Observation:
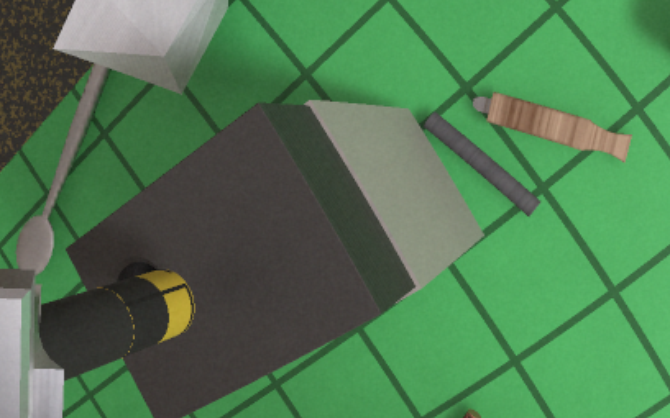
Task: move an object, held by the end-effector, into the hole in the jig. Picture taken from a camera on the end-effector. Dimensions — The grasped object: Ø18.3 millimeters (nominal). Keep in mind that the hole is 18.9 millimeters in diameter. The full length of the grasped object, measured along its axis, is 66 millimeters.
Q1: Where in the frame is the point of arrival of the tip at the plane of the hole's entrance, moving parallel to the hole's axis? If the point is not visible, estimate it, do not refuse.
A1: (201, 289)

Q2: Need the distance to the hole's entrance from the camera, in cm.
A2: 23.8 cm

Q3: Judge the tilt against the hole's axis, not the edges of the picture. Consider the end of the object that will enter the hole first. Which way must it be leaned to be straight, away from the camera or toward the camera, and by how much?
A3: Away from the camera, 6°

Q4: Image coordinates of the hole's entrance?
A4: (138, 293)

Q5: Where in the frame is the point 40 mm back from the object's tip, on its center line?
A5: (62, 339)

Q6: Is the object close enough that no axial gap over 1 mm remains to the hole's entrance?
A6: no

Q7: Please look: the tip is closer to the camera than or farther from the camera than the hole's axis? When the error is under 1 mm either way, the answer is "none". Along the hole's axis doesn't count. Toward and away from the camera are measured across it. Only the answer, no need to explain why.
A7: closer

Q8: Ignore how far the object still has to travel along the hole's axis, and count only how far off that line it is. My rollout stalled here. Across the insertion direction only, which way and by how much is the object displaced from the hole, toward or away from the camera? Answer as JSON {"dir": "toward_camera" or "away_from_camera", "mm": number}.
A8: {"dir": "toward_camera", "mm": 22}

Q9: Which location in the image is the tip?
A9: (167, 302)

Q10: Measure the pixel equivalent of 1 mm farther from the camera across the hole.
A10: 2.7
